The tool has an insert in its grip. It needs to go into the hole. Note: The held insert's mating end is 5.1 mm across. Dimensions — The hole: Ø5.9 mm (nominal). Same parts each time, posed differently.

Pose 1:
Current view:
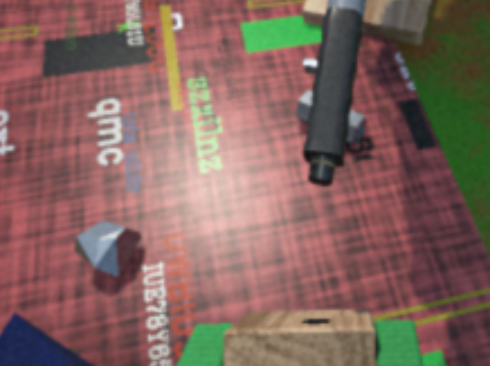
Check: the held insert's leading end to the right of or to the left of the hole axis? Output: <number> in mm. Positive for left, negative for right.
-1
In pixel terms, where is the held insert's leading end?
(320, 182)
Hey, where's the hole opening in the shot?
(316, 321)

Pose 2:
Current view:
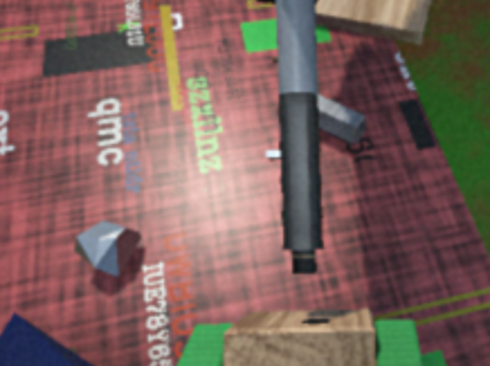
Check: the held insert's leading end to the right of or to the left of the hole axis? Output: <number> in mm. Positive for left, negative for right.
2
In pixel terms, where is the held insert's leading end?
(304, 273)
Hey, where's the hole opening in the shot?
(316, 321)

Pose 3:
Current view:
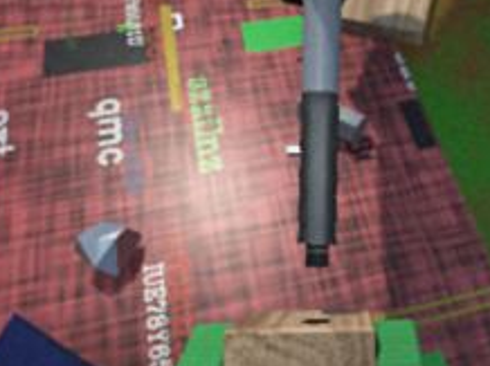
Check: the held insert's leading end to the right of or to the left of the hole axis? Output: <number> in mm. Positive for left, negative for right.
0
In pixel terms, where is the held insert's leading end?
(316, 267)
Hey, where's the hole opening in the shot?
(316, 321)

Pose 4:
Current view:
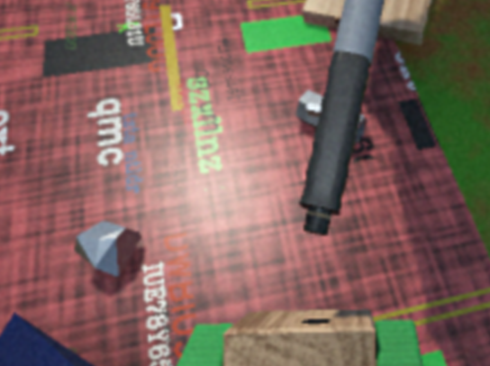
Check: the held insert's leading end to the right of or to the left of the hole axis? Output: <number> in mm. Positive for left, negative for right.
0
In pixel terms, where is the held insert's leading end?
(315, 233)
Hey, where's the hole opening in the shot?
(316, 321)

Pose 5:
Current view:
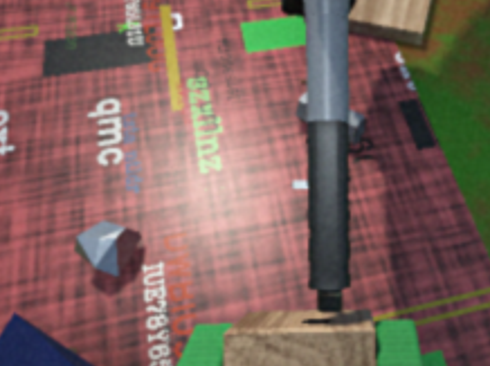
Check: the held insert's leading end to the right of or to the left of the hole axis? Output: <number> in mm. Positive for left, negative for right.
-3
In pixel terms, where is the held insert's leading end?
(330, 310)
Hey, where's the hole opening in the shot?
(316, 321)
